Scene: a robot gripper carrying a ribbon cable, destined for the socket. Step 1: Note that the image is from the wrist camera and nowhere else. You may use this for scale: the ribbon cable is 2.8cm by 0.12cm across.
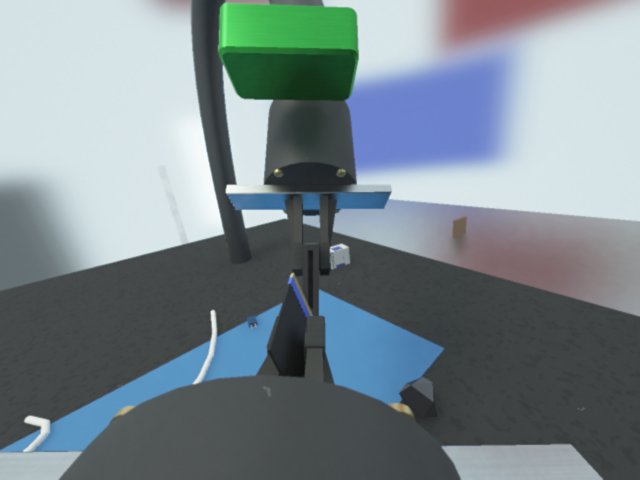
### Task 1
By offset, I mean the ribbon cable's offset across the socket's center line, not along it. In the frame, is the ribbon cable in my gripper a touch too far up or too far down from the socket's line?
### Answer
down

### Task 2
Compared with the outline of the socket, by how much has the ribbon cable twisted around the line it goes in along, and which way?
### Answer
Anticlockwise, 22°.

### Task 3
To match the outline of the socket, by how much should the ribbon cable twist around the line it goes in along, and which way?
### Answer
Clockwise, 22°.

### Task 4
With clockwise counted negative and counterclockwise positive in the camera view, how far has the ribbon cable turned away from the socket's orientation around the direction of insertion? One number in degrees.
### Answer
+22°

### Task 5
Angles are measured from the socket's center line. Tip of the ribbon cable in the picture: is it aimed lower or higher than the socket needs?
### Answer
higher

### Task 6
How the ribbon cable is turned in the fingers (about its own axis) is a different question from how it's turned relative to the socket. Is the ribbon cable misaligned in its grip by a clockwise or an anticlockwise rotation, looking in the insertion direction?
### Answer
Anticlockwise

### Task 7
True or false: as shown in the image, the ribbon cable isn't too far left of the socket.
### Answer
False

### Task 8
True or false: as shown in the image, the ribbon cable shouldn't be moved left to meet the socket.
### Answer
True
